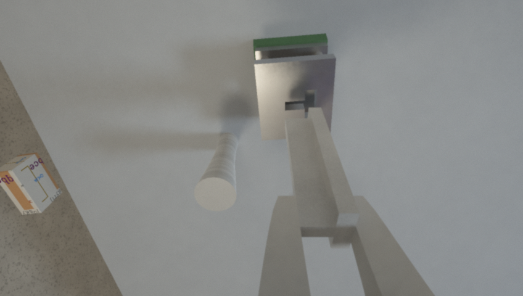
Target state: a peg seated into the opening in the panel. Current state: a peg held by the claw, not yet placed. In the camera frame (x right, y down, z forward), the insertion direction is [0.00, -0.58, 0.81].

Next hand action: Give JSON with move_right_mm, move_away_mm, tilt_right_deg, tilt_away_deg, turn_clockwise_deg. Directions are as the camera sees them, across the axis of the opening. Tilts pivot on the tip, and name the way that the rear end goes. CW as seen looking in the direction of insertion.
{"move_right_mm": 1.5, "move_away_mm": 0.5, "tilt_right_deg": 0, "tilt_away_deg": 0, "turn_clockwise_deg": -5}
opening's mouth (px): [300, 105]
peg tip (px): [302, 122]
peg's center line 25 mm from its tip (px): [308, 150]
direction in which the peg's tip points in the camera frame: [0.00, -0.58, 0.81]
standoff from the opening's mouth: 20.3 mm
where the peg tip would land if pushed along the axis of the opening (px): [298, 105]
